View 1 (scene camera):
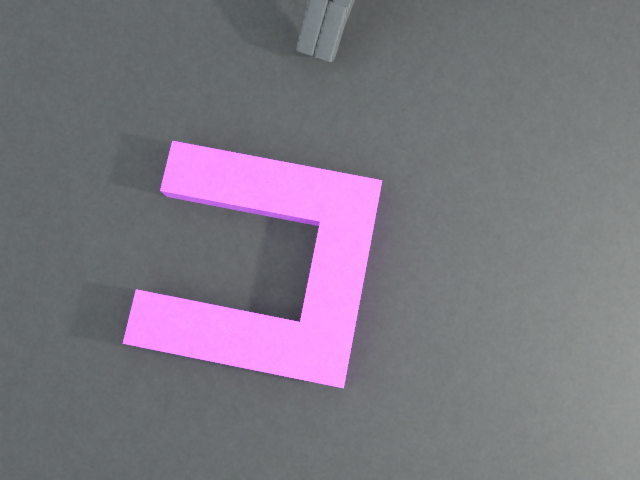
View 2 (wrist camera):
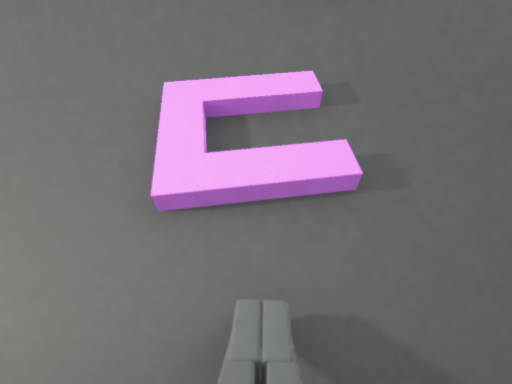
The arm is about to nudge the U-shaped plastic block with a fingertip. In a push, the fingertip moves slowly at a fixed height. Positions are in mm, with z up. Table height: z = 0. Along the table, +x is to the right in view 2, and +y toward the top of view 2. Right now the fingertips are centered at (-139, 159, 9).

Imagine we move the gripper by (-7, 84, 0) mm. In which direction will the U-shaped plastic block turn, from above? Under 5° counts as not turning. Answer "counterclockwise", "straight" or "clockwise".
straight

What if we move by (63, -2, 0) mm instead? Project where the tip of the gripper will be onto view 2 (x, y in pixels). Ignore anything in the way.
(433, 318)

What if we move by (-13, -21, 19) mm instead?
(217, 368)

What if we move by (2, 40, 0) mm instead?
(265, 221)

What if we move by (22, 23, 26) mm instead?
(323, 222)
